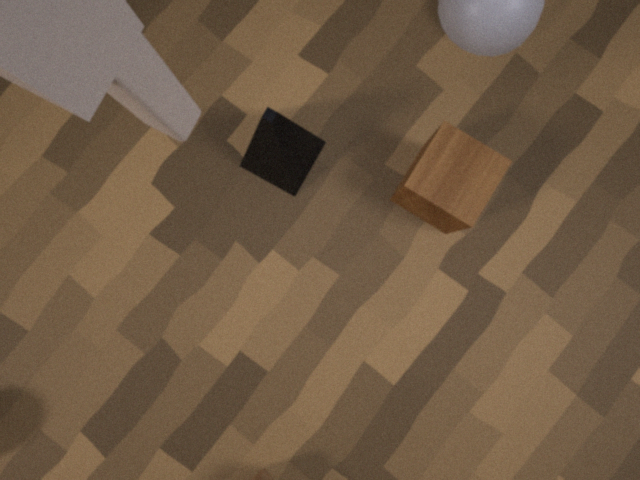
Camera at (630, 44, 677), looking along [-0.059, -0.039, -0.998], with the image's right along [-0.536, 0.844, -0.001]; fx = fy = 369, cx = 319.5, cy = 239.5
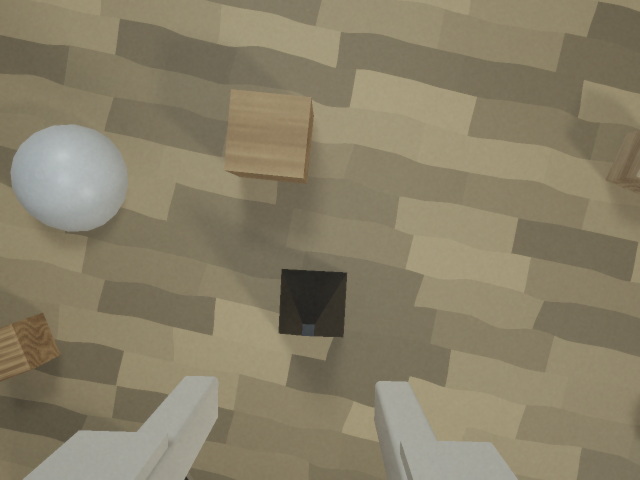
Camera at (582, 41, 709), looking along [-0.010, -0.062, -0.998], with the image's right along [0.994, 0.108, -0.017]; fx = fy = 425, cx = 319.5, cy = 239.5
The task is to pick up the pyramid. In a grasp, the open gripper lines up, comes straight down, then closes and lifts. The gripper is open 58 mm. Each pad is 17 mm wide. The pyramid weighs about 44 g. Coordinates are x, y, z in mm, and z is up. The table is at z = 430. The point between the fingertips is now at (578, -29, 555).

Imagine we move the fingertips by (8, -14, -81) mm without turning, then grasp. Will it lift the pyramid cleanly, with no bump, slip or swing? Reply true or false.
false

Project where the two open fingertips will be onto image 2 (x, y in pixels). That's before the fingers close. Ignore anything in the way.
(266, 361) and (369, 364)
